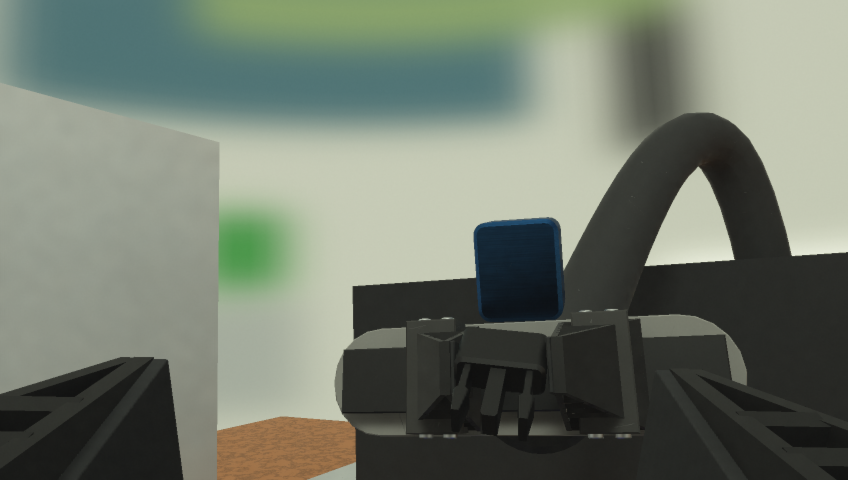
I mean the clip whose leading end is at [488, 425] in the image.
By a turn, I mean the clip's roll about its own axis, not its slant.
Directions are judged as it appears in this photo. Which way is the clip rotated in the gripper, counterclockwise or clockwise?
clockwise
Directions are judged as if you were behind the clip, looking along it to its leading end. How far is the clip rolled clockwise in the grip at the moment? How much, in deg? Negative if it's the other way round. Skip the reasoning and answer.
-8
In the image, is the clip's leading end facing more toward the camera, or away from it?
toward
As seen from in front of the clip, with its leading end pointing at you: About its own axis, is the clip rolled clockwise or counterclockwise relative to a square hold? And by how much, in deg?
clockwise, 8°
